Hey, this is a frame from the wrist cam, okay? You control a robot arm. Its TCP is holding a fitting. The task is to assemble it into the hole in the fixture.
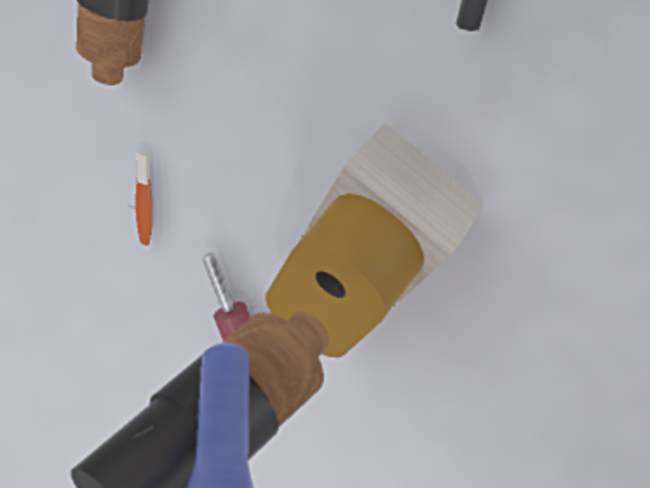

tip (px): [311, 330]
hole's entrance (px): [330, 284]
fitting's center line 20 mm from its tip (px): [227, 405]
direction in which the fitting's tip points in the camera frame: [0.67, -0.60, 0.43]
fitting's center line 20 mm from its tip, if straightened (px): [237, 423]
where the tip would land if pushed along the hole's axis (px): [410, 206]
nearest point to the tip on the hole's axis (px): [250, 383]
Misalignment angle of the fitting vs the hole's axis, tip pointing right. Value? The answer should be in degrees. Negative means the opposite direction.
9
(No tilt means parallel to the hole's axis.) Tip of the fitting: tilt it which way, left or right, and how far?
9° to the left
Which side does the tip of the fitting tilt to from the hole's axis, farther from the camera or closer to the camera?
farther
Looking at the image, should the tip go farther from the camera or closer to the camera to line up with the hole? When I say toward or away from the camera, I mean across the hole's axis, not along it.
farther
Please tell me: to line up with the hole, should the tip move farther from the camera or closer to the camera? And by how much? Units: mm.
42 mm farther
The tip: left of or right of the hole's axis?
right
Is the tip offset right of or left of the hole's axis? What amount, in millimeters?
3 mm right
